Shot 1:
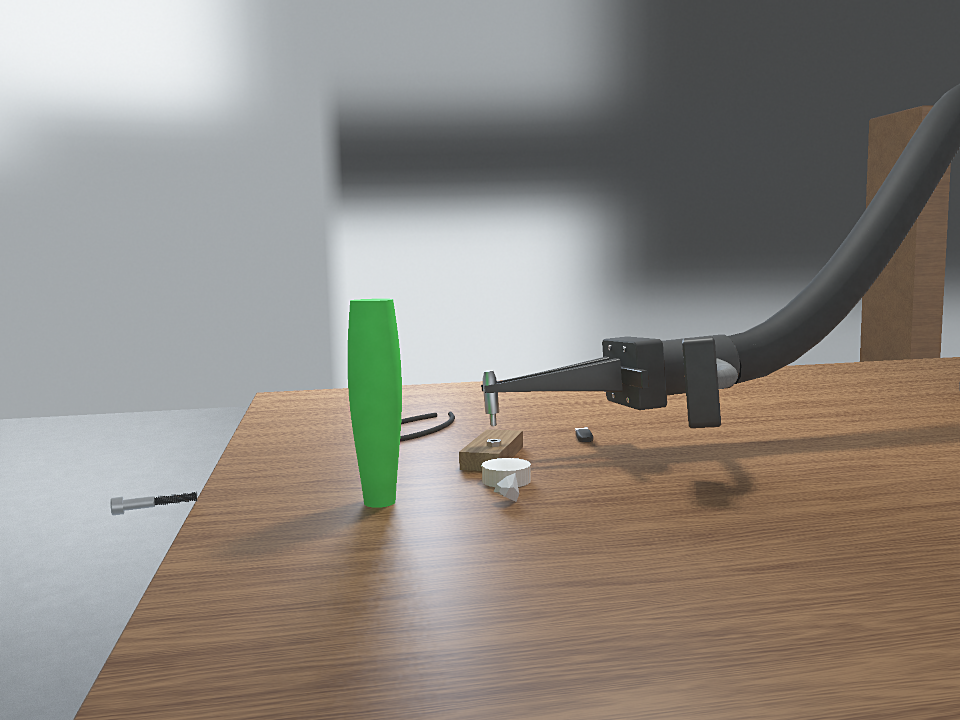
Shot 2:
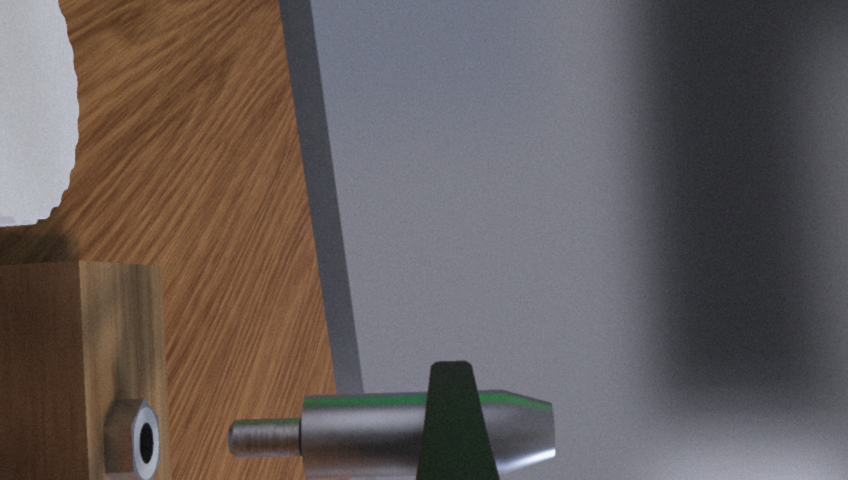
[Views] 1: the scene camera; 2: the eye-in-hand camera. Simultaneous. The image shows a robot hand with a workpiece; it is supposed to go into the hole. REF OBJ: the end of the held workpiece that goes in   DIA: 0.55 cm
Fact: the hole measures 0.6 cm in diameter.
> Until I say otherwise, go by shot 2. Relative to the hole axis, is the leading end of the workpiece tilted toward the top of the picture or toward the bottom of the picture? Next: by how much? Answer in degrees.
up, 1 degree
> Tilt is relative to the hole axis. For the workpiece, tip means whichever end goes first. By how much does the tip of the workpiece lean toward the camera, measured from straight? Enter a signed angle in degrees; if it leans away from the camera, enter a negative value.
5°
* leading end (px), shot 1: (493, 425)
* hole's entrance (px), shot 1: (493, 440)
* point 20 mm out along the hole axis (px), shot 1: (493, 417)
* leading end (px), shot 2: (230, 438)
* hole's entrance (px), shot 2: (146, 443)
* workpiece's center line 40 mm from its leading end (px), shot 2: (508, 431)
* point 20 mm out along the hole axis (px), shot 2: (281, 436)
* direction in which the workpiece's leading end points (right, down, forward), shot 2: [-1.00, 0.03, 0.01]
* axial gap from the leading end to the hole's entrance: 12 mm
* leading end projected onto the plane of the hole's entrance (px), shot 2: (146, 443)
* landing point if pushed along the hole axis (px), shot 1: (493, 440)
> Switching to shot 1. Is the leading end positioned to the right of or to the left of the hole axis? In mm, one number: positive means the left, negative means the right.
0
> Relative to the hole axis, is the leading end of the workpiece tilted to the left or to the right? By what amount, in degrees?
right, 4 degrees
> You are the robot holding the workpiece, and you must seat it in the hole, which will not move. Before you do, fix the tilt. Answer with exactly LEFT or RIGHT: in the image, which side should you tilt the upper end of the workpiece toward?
RIGHT
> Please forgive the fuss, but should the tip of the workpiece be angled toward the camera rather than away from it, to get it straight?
No
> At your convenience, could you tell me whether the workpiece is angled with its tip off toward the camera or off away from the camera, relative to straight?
Toward
